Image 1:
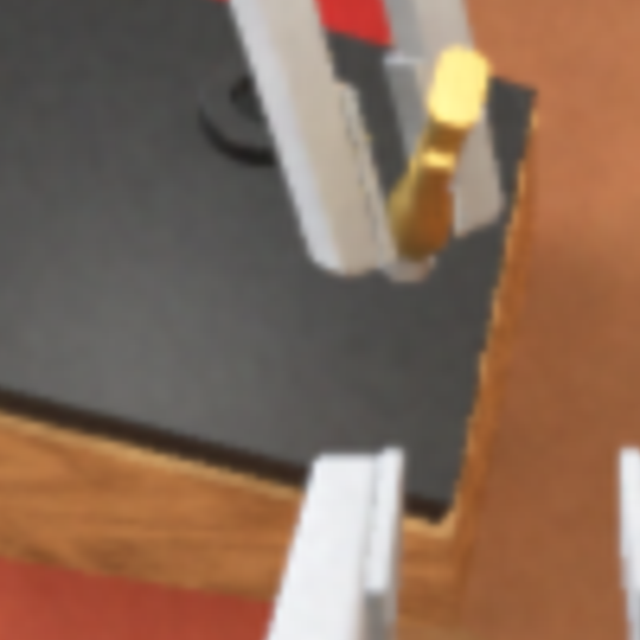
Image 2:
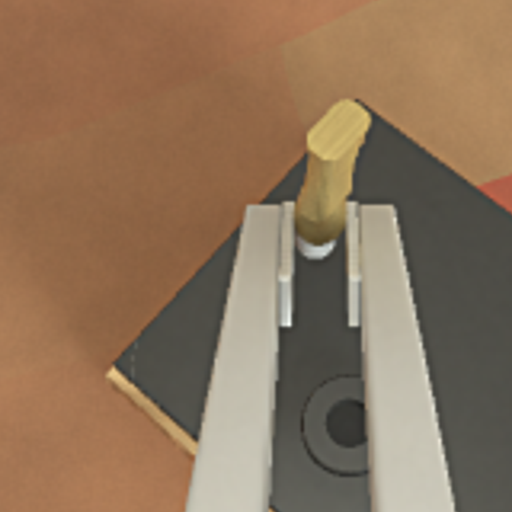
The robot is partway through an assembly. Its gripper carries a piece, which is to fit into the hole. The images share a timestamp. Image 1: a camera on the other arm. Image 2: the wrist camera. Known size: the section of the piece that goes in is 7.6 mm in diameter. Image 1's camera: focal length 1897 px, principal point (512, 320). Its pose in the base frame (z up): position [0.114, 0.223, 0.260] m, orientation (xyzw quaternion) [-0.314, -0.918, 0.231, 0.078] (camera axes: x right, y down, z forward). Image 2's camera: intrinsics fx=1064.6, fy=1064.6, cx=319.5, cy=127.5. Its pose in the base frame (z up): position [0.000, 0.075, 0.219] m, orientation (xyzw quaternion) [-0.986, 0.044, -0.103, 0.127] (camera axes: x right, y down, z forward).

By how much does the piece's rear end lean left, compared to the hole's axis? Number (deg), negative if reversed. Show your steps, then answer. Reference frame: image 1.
Tip at (404, 262)
50 mm back along its center line: (457, 91)
If it were straight, that would be at (483, 81)
The difference has a component of 21.9 px left
At about 8.13 px/mm, that's 21.9 / 8.13 = 2.7 mm
Its rear end leans asin(2.7 / 50) = 3° that way, so its tip points right
Final answer: 3
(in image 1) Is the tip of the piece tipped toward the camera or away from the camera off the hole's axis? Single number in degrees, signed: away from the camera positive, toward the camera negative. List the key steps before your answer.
Tip at (404, 262)
50 mm back along its center line: (457, 91)
If it were straight, that would be at (483, 81)
The difference has a component of 17.7 px toward the camera
At about 6.72 px/mm, that's 17.7 / 6.72 = 2.6 mm
Its rear end leans asin(2.6 / 50) = 3° that way, so its tip points away from the camera
Final answer: 3
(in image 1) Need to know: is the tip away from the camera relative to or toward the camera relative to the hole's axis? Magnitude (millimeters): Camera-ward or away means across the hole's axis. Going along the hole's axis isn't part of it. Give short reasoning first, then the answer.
Tip at (404, 262), hole at (260, 98)
Gap along the axis ≈ 2.1 mm
Pushed straight in, it lands at (401, 268)
Its miss has a component of 116.2 px toward the camera
Scale that way ≈ 5.77 px/mm
Offset = 116.2 / 5.77 = 20.1 mm
Final answer: 20.1 mm toward
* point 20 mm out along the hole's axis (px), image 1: (278, 24)
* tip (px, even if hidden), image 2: (314, 241)
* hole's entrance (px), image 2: (349, 423)
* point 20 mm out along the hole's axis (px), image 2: (352, 402)
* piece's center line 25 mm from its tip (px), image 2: (324, 193)
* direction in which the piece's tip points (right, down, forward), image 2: [-0.08, 0.42, 0.91]
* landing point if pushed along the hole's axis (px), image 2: (314, 244)
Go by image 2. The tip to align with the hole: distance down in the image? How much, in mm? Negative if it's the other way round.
33.8
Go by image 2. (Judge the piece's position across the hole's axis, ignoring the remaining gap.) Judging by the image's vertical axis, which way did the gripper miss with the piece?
Up
